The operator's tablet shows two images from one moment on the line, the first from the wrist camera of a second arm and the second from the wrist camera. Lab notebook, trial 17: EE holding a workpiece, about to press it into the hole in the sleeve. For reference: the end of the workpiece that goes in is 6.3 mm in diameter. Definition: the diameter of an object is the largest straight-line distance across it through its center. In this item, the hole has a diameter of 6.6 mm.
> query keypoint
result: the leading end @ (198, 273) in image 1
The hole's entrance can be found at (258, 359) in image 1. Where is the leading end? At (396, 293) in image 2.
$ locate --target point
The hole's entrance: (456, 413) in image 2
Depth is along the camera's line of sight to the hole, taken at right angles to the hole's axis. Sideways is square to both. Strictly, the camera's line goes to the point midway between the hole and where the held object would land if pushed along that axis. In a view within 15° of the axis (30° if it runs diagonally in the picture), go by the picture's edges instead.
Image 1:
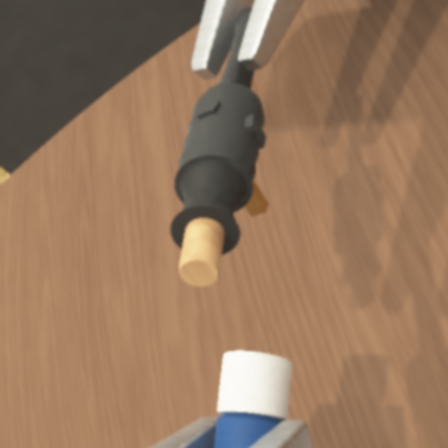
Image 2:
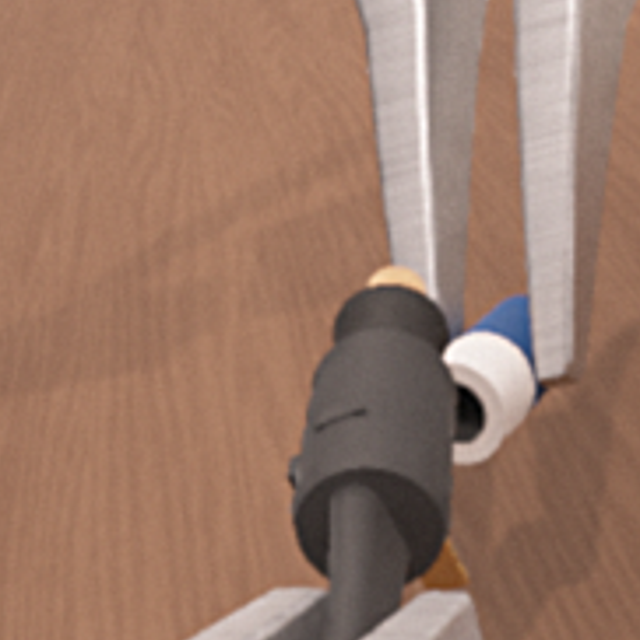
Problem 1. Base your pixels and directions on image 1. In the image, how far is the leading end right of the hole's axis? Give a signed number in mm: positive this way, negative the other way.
-11.4

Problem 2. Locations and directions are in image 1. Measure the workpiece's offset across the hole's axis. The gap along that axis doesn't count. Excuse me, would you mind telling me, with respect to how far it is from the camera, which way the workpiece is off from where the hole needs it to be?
Too near the camera

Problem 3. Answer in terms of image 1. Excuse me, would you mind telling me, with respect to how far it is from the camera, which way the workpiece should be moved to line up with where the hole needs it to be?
Farther from the camera

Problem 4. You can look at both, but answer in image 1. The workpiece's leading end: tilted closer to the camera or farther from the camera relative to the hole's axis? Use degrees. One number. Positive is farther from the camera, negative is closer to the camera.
-23

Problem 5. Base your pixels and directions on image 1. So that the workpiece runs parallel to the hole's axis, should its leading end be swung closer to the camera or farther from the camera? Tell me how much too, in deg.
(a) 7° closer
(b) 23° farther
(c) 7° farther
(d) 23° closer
b

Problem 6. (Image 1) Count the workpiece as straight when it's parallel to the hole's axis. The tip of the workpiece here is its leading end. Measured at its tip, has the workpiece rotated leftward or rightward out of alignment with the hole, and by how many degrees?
Rightward, 3°

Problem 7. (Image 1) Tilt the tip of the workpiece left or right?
Left
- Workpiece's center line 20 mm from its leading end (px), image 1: (215, 178)
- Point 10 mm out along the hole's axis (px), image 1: (266, 299)
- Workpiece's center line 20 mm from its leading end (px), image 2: (382, 407)
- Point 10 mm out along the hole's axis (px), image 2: (419, 450)
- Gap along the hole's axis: 9.1 mm
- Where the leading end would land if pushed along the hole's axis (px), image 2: (433, 266)
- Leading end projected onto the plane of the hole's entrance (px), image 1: (188, 335)

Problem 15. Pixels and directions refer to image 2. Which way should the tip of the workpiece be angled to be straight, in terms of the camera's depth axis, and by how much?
Toward the camera, 7°

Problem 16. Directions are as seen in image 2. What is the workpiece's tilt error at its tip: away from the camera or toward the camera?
The tip is off by 7° away from the camera.
